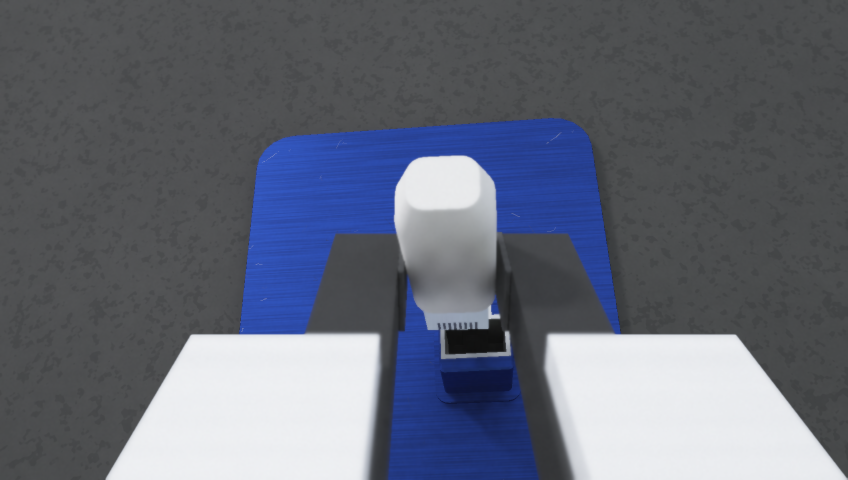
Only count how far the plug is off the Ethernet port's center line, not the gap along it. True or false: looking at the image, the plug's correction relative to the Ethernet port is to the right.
True
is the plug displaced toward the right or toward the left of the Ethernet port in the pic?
toward the left
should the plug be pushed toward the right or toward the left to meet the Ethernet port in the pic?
toward the right
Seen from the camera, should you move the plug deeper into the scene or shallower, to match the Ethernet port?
Shallower
